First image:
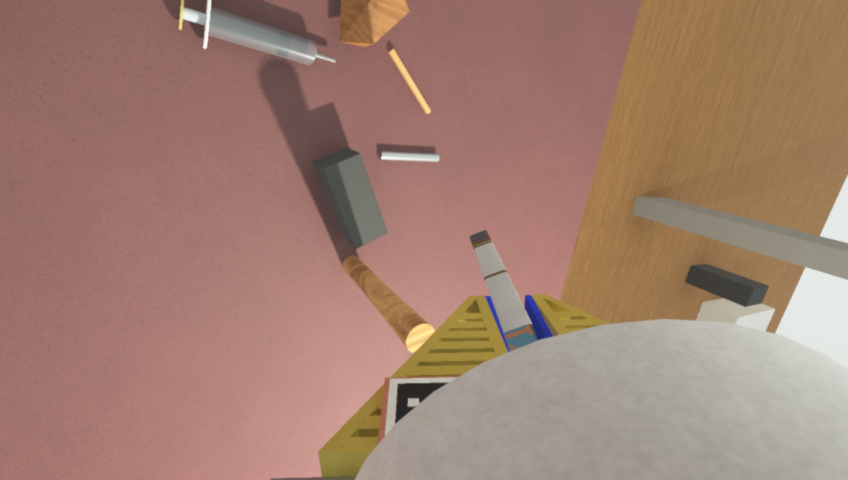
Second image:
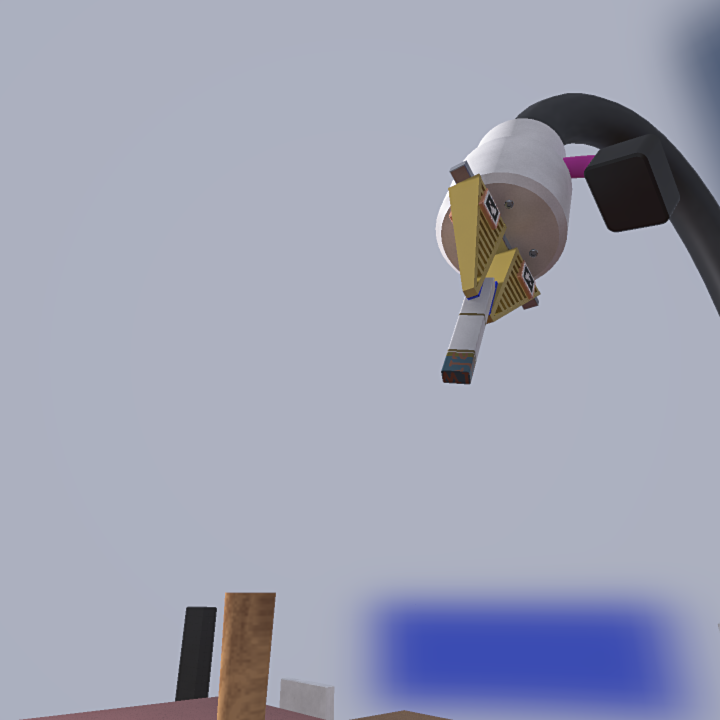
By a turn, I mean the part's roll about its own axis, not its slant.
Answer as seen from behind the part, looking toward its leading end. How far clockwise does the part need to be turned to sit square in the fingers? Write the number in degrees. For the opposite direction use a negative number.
21
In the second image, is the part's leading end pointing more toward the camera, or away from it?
Toward
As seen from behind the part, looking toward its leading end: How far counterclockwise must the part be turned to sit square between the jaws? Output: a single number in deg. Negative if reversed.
-21
